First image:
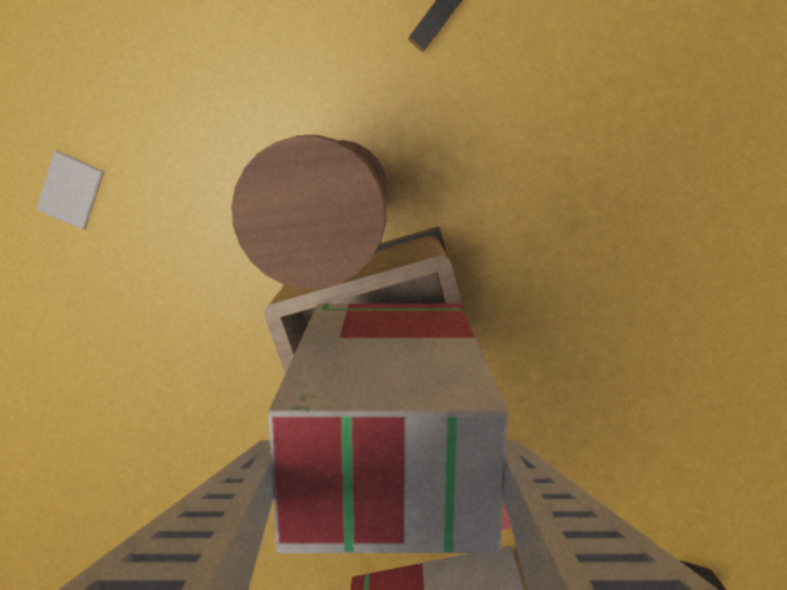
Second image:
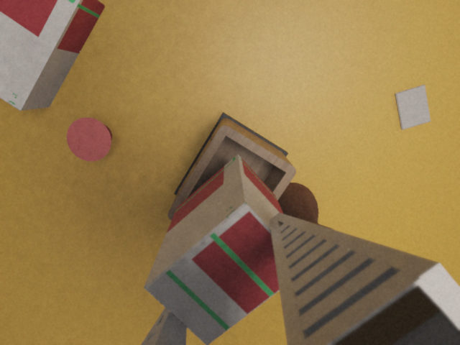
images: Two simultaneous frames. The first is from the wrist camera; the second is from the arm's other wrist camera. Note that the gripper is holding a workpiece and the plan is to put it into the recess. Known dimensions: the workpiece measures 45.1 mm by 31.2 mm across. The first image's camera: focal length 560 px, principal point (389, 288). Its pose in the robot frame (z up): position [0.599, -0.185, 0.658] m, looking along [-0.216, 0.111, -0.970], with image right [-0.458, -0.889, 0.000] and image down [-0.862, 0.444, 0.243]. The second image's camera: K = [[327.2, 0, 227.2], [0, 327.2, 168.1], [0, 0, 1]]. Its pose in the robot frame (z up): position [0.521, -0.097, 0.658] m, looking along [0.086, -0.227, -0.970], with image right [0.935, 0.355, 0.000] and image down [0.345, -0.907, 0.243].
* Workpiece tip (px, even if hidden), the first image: (388, 348)
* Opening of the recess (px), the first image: (375, 349)
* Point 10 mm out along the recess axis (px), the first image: (374, 360)
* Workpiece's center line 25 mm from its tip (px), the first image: (388, 379)
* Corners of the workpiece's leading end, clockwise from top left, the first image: (320, 304), (457, 304), (454, 390), (323, 390)
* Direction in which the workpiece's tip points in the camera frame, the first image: [0.00, -0.24, 0.97]
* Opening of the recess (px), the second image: (230, 193)
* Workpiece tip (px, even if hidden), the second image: (226, 200)
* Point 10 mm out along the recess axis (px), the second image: (231, 199)
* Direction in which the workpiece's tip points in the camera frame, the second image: [0.00, -0.24, 0.97]
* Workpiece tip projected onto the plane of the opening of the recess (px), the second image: (226, 199)
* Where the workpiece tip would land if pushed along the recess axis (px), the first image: (388, 347)

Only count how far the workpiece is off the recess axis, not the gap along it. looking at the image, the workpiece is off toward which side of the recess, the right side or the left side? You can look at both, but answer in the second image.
the left side

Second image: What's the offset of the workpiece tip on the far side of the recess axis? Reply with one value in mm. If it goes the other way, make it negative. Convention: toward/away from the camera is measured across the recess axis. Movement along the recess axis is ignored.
3.6

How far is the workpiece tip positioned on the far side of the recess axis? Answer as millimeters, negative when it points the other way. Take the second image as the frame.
3.6

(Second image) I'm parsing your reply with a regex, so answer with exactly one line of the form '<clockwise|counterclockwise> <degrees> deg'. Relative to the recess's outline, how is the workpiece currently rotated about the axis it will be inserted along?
clockwise 16 deg

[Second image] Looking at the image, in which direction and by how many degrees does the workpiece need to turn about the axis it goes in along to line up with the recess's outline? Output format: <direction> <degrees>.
counterclockwise 16
